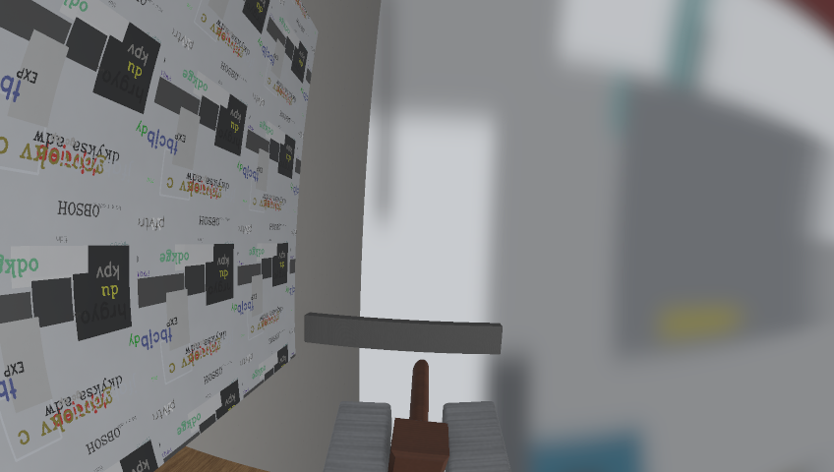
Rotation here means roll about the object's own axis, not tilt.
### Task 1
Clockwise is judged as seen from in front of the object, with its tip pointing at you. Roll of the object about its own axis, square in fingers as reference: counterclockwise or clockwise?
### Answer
counterclockwise
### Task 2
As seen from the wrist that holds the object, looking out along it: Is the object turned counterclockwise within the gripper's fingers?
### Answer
no
